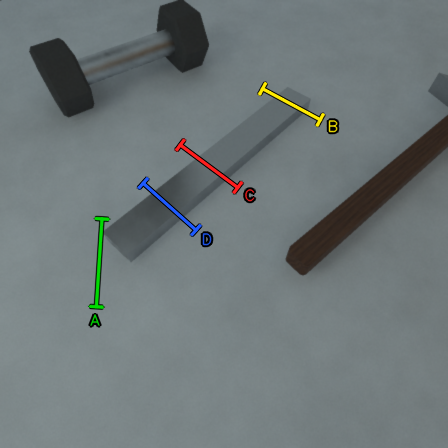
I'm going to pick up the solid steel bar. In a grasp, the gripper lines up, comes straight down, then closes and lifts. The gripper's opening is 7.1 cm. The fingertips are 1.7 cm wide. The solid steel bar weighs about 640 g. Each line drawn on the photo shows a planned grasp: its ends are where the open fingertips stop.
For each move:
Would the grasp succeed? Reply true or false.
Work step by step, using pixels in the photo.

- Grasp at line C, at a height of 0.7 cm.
Open fingertips: (180, 145) and (237, 187)
Way in: clear.
The fingers overlap it by 0.6 cm from their tips.
Width at the pads: 2.7 cm
Once gripped, the pads press on it head-on.
Weight: about 640 g
Center of mass: (221, 160), 1.3 cm horizontally from the middle of where it's gripped
The pads can hold that.
Answer: true
